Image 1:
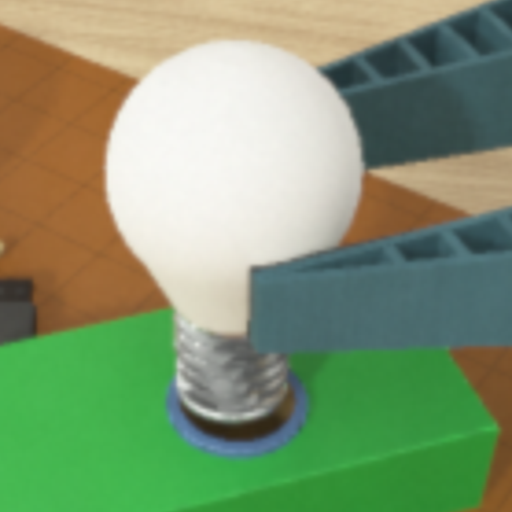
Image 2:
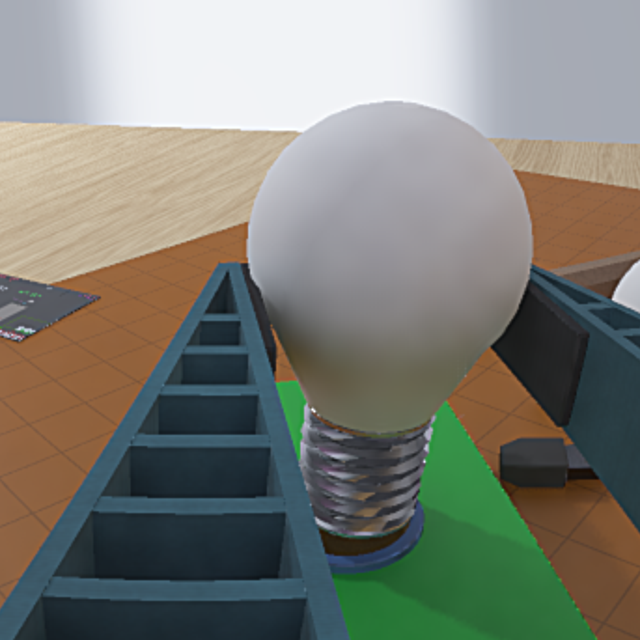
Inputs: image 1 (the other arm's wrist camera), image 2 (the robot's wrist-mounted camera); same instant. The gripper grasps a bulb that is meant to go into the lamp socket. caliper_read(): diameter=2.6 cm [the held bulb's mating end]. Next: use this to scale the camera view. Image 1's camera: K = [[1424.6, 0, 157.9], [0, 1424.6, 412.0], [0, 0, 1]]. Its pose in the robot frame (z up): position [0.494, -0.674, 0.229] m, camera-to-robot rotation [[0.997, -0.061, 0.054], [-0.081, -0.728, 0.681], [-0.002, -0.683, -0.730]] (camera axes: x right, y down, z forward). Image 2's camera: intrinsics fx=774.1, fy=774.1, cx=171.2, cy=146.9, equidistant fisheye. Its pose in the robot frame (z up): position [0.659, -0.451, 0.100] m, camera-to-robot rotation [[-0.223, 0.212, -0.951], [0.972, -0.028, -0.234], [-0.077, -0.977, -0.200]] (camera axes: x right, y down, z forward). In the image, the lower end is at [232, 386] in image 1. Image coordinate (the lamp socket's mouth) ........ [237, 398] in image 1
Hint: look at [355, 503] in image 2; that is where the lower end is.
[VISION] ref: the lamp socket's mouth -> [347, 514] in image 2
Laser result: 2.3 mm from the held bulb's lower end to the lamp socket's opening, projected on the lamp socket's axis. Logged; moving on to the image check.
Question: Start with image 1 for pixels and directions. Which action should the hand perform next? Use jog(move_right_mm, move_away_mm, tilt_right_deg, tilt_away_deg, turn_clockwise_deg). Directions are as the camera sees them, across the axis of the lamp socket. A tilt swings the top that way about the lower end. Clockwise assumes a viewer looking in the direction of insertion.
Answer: jog(1.3, -1.4, 2, -5, 0)
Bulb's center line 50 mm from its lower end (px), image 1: [233, 201]
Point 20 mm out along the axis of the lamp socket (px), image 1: [240, 335]
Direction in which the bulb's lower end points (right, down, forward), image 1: [0.03, 0.75, 0.66]
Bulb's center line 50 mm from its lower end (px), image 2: [386, 281]
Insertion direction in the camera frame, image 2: [0.08, 0.98, 0.20]
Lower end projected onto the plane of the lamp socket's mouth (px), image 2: [354, 511]
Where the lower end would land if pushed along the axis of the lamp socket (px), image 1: [231, 393]
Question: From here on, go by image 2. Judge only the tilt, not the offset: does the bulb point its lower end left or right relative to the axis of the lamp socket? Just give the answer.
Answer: Left
